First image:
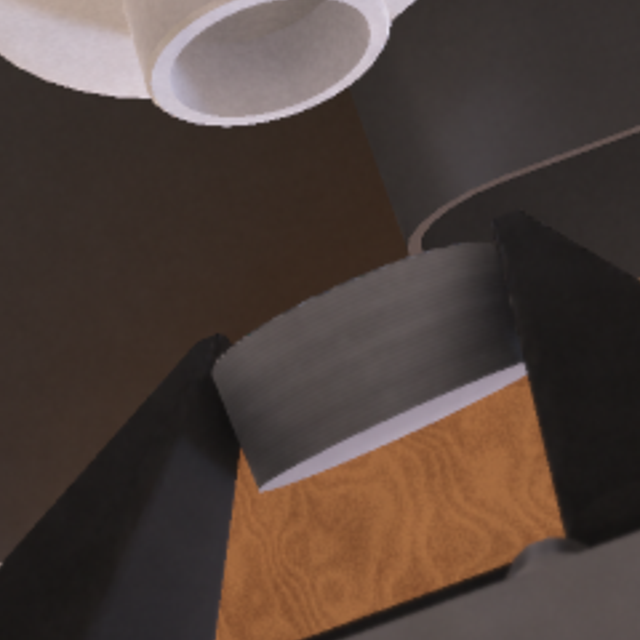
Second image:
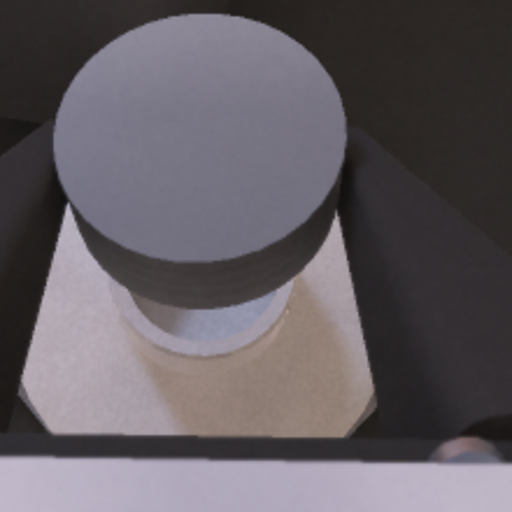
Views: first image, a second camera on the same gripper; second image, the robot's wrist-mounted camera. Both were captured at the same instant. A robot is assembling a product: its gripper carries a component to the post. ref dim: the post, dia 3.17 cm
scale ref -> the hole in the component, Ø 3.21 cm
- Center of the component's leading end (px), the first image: (355, 311)
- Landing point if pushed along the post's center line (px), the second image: (203, 261)
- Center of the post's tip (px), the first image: (272, 61)
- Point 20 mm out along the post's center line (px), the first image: (319, 201)
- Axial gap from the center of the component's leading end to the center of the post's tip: 34 mm
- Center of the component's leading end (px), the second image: (205, 183)
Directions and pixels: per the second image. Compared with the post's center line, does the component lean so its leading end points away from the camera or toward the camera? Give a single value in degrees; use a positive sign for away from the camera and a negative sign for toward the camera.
-7.1
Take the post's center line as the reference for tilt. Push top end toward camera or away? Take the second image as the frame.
toward
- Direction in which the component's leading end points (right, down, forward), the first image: [-0.41, -0.88, 0.24]
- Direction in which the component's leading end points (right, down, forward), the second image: [0.03, 0.58, 0.81]
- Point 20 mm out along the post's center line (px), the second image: (204, 220)
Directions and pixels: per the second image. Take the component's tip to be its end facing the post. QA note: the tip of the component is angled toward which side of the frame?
Right
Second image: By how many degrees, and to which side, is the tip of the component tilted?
4.0° to the right
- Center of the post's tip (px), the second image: (202, 261)
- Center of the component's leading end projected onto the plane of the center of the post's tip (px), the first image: (271, 61)
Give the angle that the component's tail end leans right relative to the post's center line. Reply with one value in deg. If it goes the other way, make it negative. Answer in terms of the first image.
5.3
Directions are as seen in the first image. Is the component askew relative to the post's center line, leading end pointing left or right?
Left
